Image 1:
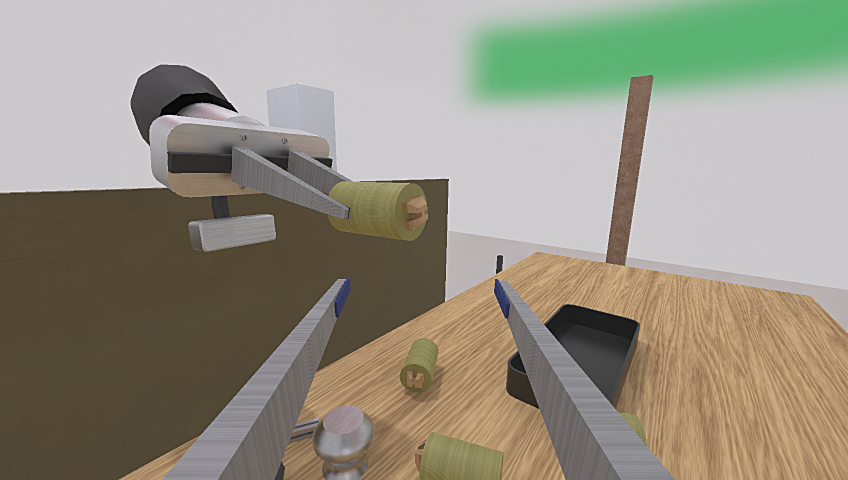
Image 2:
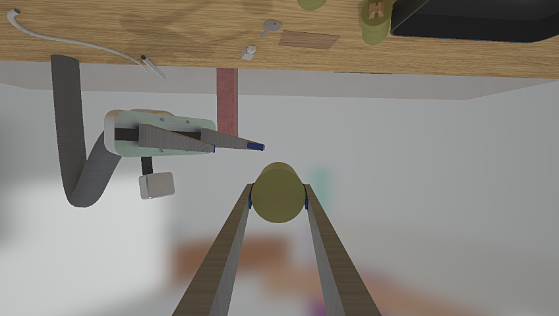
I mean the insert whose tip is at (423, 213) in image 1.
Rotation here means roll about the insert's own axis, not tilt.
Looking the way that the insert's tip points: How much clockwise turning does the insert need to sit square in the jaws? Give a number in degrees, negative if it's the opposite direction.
-12
